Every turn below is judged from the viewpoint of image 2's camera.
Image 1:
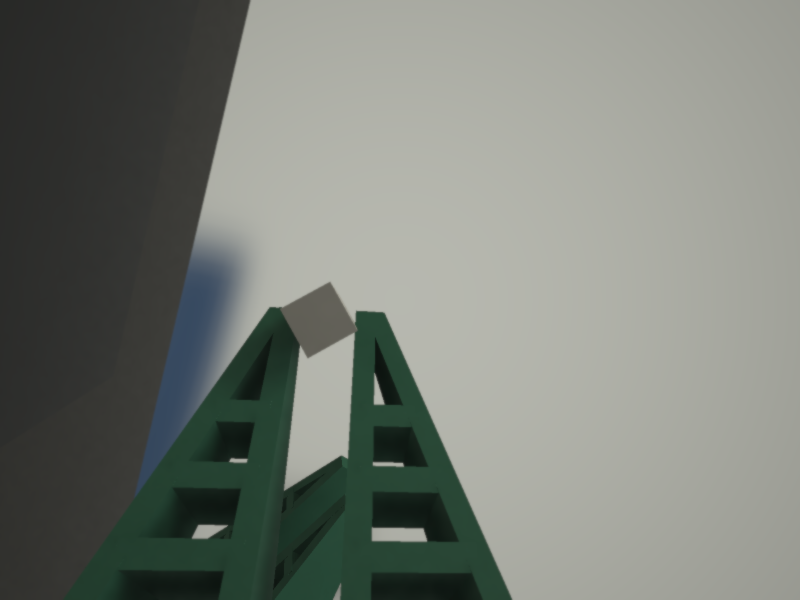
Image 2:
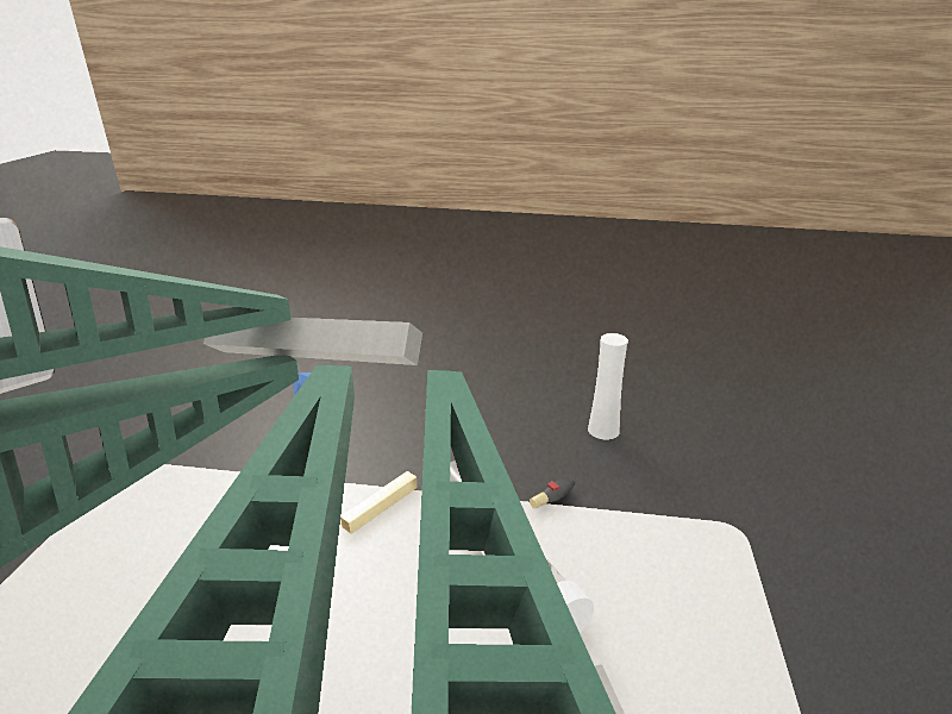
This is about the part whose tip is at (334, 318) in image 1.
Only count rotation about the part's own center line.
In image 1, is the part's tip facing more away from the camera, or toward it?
Away

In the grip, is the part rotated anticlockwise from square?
No

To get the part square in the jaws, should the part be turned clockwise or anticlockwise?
Anticlockwise
